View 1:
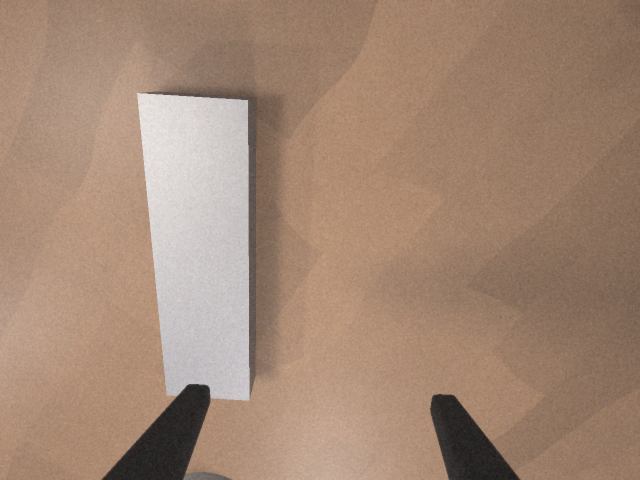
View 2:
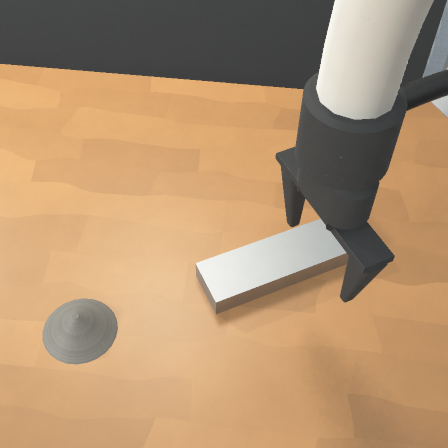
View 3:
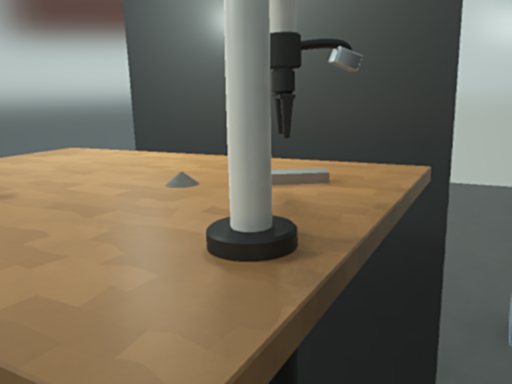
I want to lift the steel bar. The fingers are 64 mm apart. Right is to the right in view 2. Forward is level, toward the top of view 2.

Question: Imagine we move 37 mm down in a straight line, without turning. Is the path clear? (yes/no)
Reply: yes
